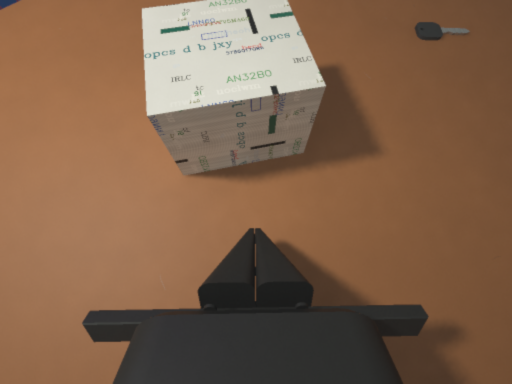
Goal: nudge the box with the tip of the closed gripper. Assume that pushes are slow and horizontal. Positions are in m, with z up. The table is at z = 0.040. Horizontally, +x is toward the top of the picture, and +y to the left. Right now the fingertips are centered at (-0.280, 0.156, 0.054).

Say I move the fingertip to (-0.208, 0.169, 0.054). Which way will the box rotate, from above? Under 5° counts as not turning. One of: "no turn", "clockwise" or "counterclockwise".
no turn

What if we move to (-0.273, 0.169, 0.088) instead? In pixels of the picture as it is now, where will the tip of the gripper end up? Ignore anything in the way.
(227, 209)
